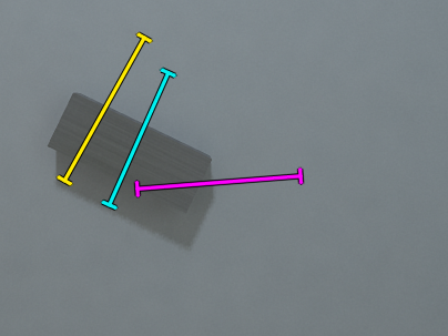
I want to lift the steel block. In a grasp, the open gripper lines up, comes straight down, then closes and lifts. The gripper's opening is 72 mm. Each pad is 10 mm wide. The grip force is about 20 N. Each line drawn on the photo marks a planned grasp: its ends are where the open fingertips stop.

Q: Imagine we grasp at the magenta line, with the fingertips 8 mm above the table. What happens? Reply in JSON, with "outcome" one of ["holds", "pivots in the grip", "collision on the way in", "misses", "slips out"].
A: {"outcome": "collision on the way in"}
